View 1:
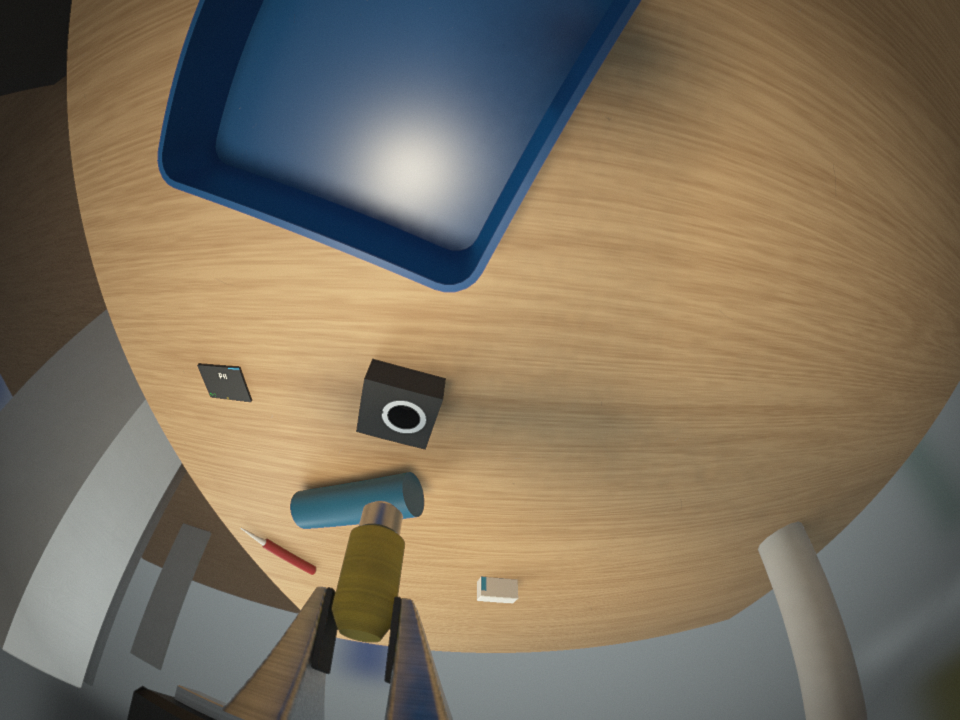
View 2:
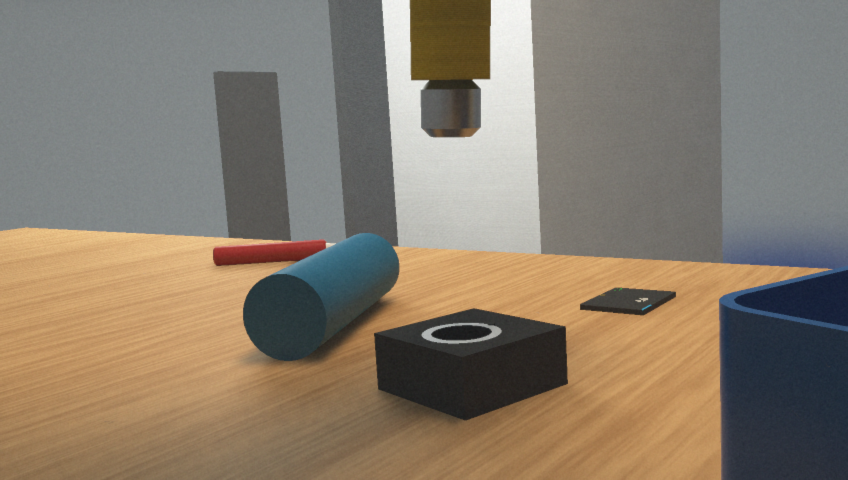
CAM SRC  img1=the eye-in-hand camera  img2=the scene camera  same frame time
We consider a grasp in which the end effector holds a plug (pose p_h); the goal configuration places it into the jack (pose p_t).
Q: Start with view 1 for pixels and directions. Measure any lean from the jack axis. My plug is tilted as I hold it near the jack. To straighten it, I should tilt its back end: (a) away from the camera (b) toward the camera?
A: a
